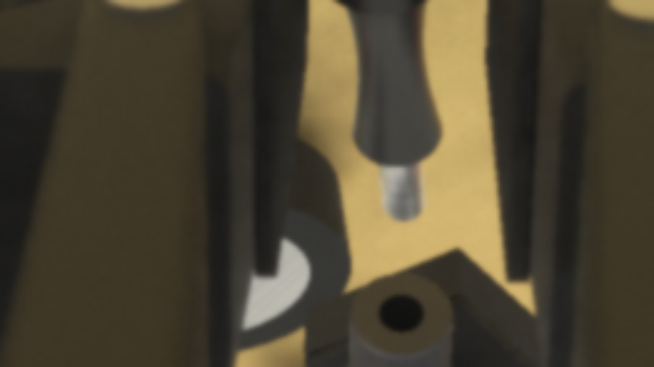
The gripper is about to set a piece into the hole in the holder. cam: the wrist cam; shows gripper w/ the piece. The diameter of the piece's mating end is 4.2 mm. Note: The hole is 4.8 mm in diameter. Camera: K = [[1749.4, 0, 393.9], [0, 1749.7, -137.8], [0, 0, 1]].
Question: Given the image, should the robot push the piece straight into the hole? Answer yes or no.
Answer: No. Tilt the piece's back end 4° to the right and 4° further from the camera, pivoting on its tip. Then slide it straight in.
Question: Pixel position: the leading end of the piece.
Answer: [404, 204]
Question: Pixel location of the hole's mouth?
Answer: [401, 313]
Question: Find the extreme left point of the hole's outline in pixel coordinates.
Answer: [378, 312]
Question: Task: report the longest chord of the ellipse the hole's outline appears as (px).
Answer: 46 px
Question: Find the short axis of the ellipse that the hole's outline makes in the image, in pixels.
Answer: 38 px
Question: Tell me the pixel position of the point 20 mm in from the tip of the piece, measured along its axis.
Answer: [392, 75]
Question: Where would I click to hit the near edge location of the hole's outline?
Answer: [400, 332]
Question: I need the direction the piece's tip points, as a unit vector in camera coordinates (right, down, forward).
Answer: [0.06, 0.72, 0.69]
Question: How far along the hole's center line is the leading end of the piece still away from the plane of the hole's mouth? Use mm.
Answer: 17.6 mm
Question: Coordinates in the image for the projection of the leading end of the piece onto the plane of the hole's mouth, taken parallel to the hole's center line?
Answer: [401, 312]
